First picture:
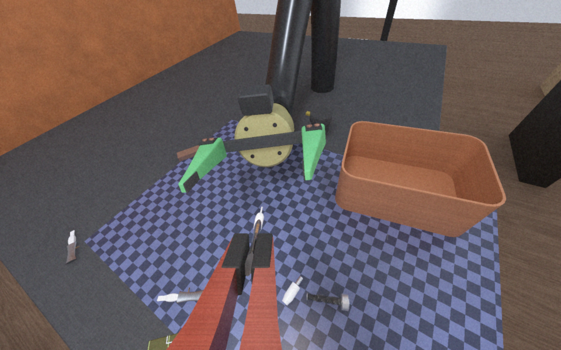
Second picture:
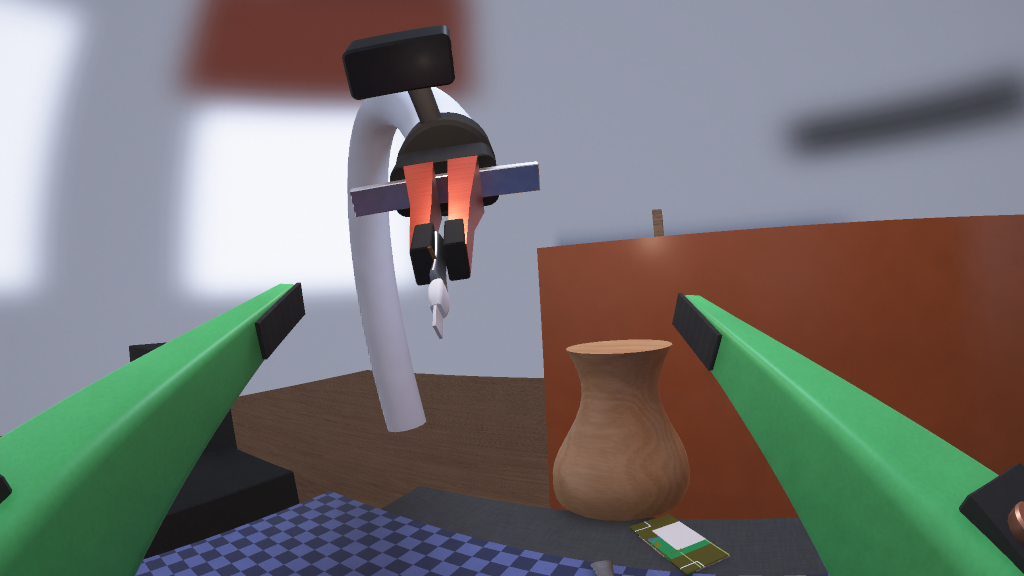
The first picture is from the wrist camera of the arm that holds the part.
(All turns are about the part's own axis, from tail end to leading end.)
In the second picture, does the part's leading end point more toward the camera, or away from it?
toward
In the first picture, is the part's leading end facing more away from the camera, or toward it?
away
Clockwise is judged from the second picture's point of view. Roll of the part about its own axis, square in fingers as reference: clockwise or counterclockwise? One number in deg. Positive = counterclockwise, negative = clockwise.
12.4
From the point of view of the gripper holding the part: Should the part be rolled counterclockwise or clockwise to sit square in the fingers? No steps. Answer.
counterclockwise
